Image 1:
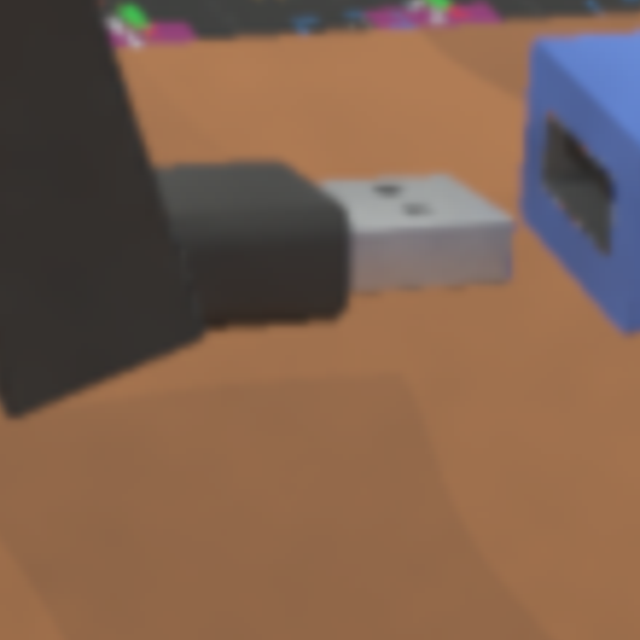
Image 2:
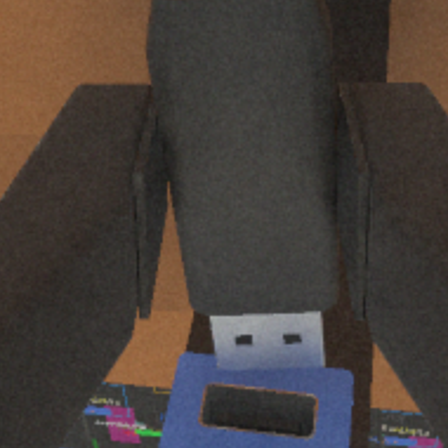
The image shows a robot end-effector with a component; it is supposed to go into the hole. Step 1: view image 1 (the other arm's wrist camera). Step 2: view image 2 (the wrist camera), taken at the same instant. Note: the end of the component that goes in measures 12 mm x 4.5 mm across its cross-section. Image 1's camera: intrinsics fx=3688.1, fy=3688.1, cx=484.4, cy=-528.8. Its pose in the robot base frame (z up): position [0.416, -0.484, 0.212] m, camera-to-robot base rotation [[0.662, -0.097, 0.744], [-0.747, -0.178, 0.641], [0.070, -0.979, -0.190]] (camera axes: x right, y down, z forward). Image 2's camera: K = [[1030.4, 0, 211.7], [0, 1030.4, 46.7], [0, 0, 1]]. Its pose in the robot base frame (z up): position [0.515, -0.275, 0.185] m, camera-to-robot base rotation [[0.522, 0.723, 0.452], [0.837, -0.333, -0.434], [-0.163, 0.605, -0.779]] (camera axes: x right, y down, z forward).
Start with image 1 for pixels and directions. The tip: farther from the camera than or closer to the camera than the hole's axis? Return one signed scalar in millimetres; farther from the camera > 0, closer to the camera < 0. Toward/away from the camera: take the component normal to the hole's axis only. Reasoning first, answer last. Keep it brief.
Image 1: tip at (479, 228), hole at (577, 181)
Image 2: tip at (270, 352), hole at (258, 410)
Let g be the gap along the axis, d the offset away from image 1's camera, and s the offset downward in image 1
s ≈ 2.6 mm
In image 1 it looks 6.8 mm out along the axis: 0.93 g + 0.36 d = 6.8
In image 2 it looks 1.6 mm across the axis (right is positive): 0.97 d - 0.25 s = 1.6
Solving: g = 6.4 mm, d = 2.3 mm
=> 2.3

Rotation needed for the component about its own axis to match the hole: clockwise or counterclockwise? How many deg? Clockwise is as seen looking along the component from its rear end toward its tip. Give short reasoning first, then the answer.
Across its tip, its midline runs from (478, 260) to (481, 195)
Matched to the hole, that would run from (476, 259) to (483, 196)
So it's rolled about 8° counterclockwise
=> 8° clockwise

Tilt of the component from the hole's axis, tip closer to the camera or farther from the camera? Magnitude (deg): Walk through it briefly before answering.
If it were straight, the component would be seen about 71° from end-on
It's seen about 68° from end-on
Its rear end leans 71 - 68 = 3° closer to the camera, so its tip points farther from the camera
=> 3° farther

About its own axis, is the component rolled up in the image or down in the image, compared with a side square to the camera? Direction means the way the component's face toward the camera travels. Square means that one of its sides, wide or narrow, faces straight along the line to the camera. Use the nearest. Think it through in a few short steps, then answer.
Across its tip, its midline runs from (478, 260) to (481, 195)
Square to the camera, that would run from (481, 261) to (477, 194)
So it's rolled about 16° down in the image
=> Down
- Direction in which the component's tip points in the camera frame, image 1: [0.92, 0.02, 0.38]
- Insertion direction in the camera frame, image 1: [0.94, 0.00, 0.34]
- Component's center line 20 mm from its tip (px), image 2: (258, 235)
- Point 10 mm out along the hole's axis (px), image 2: (256, 357)
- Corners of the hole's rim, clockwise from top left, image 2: (207, 384), (316, 396), (312, 437), (199, 424)
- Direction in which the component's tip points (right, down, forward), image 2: [0.10, 0.78, 0.62]
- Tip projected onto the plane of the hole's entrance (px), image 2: (271, 386)
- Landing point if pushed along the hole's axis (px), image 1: (568, 221)
